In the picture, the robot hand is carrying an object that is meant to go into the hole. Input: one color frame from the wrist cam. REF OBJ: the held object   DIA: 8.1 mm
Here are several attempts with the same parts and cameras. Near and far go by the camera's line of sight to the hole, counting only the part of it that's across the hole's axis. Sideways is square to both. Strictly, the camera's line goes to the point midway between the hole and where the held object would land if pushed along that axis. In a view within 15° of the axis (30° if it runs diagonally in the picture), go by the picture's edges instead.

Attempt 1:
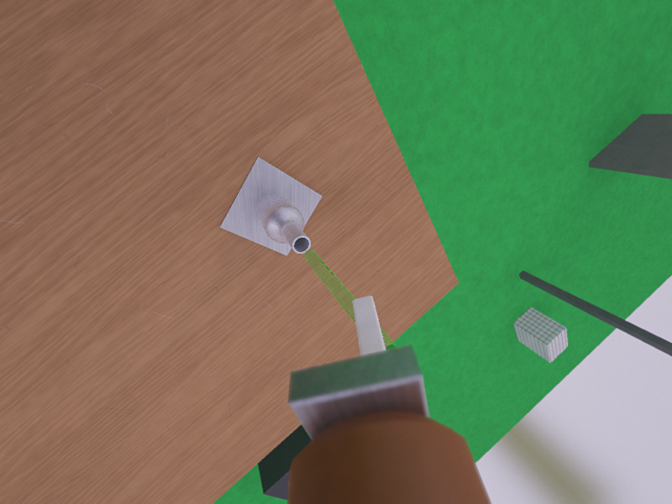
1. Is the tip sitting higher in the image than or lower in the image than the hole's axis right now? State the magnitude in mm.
0 mm
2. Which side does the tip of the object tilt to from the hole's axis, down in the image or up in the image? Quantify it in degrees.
0.0°
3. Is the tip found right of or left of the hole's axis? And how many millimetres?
0 mm

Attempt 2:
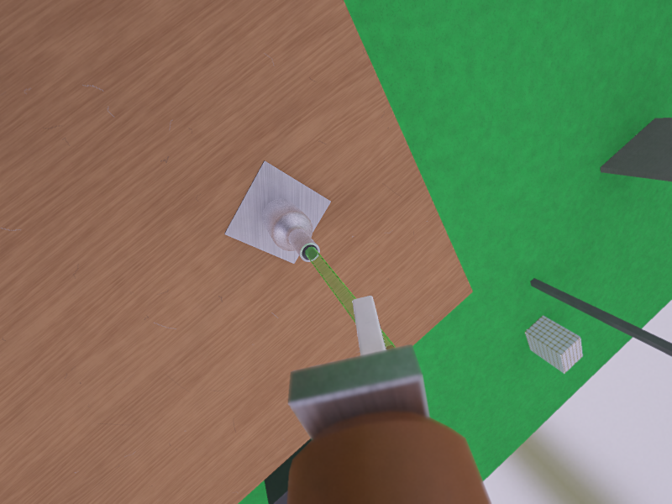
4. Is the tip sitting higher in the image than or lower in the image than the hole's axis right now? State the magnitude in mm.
higher, 1 mm
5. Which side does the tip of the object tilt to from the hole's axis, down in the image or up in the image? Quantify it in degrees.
up, 2.8°
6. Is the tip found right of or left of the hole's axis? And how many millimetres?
0 mm

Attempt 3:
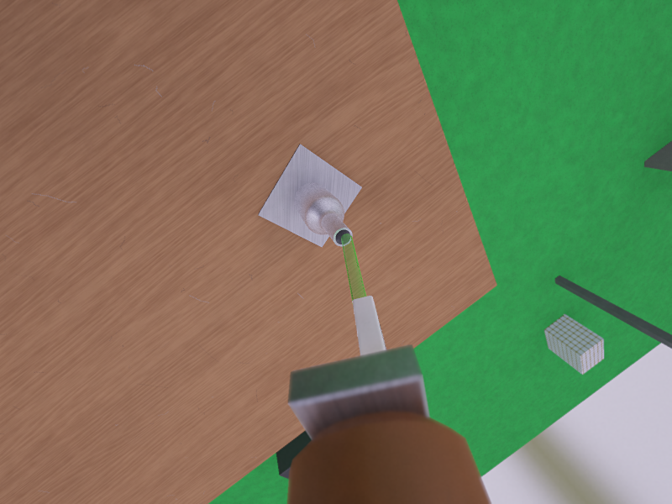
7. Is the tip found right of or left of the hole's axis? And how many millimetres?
right, 1 mm

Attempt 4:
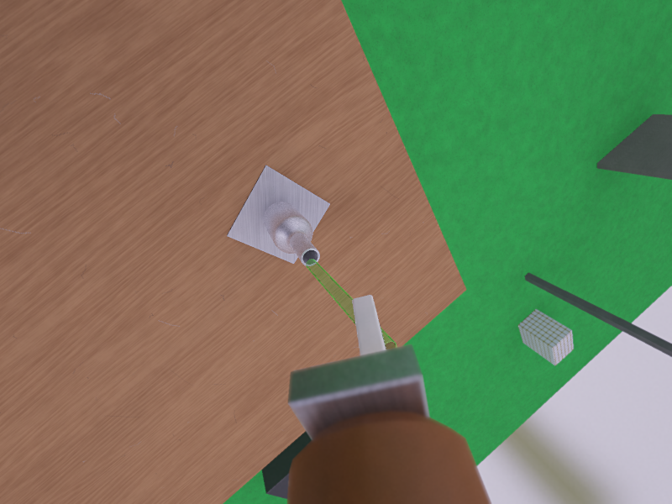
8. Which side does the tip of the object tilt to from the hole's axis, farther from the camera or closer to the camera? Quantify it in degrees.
farther, 4.4°
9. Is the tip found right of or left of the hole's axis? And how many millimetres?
left, 3 mm
